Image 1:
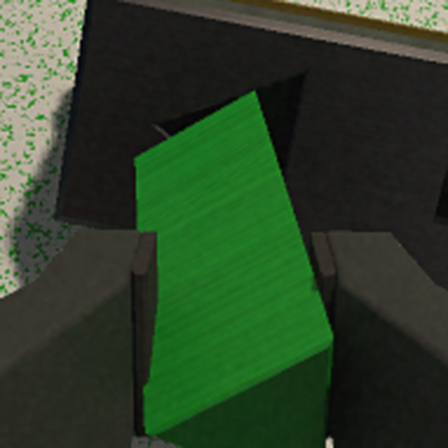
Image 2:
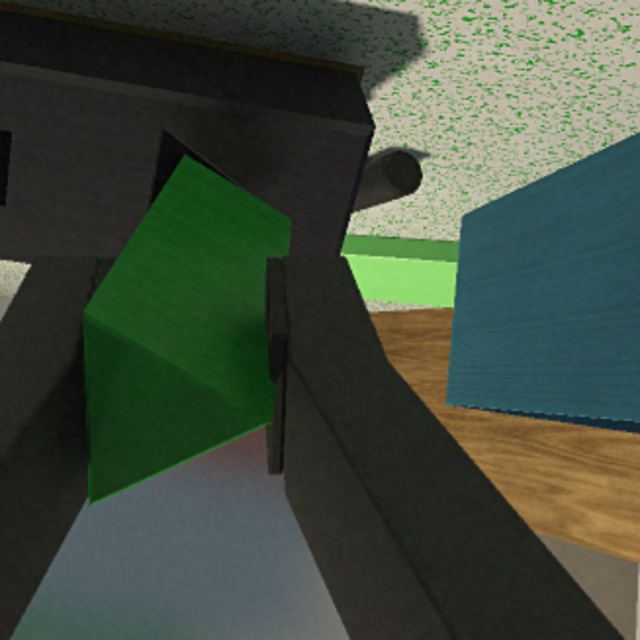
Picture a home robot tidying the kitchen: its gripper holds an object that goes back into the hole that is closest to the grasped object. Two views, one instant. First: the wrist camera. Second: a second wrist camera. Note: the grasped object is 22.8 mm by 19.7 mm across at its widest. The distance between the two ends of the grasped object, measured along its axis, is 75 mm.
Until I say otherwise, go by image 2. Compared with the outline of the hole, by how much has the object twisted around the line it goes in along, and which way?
Anticlockwise, 11°.

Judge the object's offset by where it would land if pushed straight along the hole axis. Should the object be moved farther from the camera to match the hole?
Yes

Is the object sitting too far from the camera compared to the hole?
No

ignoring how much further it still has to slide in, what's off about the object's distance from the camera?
it's too close

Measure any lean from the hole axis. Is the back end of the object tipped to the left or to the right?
left

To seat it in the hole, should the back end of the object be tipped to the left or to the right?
right

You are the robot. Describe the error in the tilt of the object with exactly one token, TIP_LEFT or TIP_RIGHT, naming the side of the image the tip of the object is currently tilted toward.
TIP_RIGHT

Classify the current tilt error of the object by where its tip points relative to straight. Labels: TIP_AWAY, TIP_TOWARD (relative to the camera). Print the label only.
TIP_AWAY

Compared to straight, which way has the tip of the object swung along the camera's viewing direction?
Away from the camera

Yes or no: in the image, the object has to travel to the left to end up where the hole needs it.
Yes

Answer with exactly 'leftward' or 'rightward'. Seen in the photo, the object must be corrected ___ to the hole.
leftward

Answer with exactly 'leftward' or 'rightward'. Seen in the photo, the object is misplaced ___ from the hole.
rightward
